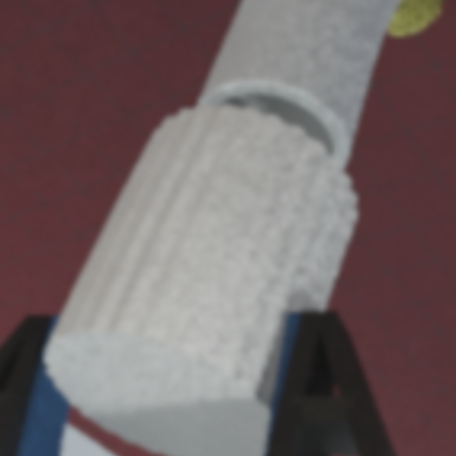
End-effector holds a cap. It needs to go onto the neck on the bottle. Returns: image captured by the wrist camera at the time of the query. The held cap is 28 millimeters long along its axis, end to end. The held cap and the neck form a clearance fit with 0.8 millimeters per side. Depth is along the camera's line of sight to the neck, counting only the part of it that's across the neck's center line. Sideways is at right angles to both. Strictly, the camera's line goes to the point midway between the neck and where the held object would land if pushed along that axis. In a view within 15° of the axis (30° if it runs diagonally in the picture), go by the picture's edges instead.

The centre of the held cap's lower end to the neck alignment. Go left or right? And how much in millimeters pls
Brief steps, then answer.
Leading end at (250, 186), neck at (269, 142)
Gap along the axis ≈ 6.7 mm
Pushed straight on, it lands at (265, 142)
Its miss has a component of 3.4 px left
Scale that way ≈ 8.58 px/mm
Offset = 3.4 / 8.58 = 0.4 mm
Answer: right, 0.4 mm

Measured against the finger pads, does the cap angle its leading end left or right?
right

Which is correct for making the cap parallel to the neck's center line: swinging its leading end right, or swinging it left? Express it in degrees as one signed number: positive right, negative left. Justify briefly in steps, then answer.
Leading end at (250, 186)
20 mm back along its center line: (186, 337)
If it were straight, that would be at (205, 340)
The difference has a component of 18.7 px left
At about 9.86 px/mm, that's 18.7 / 9.86 = 1.9 mm
Its rear end leans asin(1.9 / 20) = 5° that way, so its leading end points right
Answer: -5

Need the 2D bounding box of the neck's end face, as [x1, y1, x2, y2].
[192, 82, 347, 195]

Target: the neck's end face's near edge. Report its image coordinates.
(287, 87)

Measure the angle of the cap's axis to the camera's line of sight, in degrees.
53°

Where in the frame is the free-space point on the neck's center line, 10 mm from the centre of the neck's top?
(247, 209)
